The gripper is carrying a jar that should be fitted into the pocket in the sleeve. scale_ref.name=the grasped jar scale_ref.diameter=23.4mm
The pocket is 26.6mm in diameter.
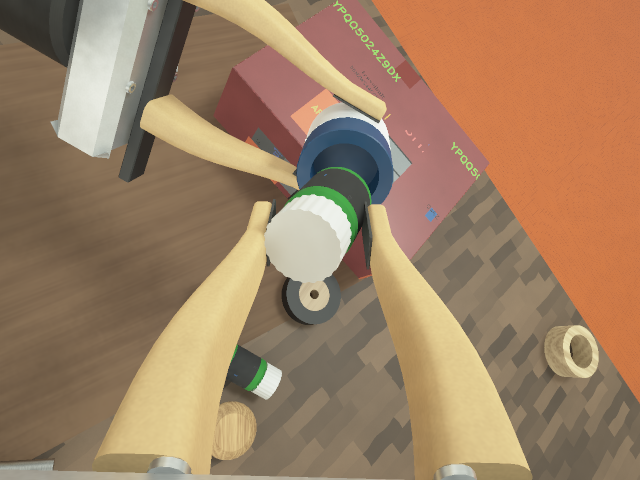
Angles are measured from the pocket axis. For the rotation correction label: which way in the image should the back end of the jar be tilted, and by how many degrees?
Right, 12°

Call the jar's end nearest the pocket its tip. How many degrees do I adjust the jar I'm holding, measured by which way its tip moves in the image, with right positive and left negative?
-12°

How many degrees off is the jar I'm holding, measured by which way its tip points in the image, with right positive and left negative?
12°

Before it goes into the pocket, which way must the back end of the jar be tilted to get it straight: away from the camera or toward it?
The back end must be tilted 5° away from the camera.

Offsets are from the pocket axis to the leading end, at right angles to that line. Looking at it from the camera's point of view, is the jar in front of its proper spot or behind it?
behind

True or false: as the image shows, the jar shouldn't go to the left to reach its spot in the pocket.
True

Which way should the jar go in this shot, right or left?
It should go right.

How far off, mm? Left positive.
1 mm
